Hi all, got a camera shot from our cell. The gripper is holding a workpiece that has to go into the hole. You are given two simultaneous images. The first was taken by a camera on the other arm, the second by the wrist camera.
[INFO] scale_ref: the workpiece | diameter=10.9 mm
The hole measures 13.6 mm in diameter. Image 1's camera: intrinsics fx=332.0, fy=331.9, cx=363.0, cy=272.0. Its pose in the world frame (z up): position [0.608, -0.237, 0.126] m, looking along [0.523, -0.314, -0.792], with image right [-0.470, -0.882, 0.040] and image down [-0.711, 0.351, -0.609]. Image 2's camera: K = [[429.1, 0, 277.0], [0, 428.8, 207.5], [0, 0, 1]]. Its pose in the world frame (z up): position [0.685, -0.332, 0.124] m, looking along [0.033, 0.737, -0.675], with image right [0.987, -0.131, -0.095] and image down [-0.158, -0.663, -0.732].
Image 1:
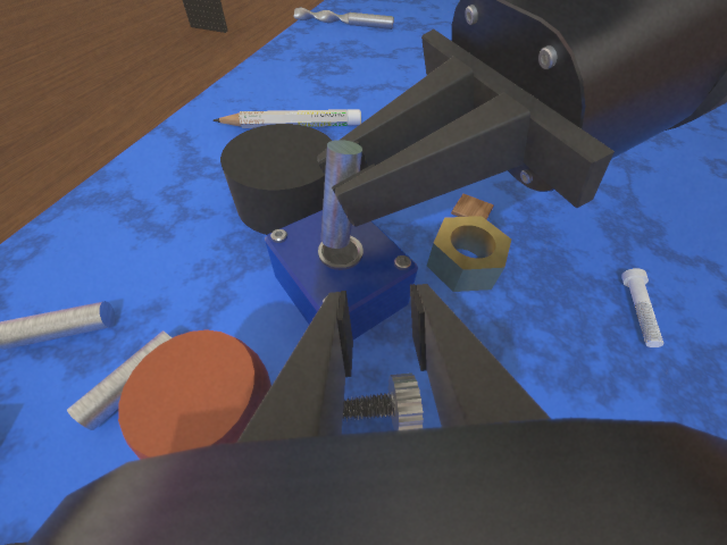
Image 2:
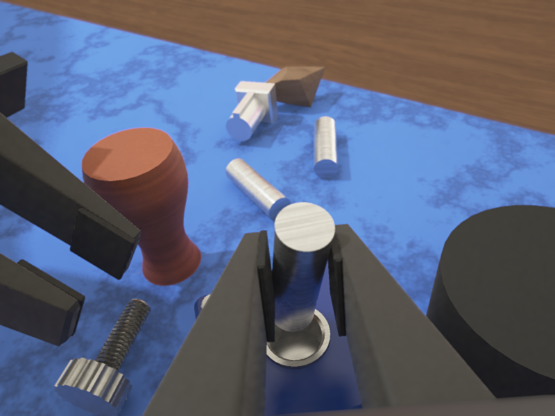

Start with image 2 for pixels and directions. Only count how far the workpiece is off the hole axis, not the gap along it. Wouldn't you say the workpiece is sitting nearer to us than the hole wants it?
No

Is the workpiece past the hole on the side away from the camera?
Yes

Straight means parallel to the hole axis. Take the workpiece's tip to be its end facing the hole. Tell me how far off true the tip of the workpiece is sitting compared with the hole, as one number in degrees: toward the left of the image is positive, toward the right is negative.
7°

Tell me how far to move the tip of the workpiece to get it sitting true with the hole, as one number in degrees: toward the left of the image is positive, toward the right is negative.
-7°

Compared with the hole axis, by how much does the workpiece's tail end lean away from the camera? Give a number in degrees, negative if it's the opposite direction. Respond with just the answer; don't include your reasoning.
-10

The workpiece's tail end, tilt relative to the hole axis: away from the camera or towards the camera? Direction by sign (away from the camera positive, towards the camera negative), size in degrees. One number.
-10

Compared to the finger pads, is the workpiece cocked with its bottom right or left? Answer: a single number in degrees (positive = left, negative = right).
7
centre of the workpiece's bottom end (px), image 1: (335, 239)
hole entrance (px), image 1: (340, 250)
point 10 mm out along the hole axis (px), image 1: (340, 232)
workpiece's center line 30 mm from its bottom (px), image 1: (343, 163)
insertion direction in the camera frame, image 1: [-0.04, 0.61, 0.79]
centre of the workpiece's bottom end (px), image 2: (291, 310)
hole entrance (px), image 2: (294, 333)
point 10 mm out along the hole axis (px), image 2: (292, 310)
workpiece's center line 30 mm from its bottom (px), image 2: (302, 242)
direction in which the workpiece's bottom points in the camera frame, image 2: [-0.04, 0.62, 0.78]
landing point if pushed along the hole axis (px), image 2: (293, 326)
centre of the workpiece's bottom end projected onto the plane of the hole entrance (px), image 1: (335, 251)

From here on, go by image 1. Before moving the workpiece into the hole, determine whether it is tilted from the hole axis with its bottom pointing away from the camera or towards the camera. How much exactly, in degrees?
towards, 10°

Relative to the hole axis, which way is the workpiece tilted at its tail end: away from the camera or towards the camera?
away
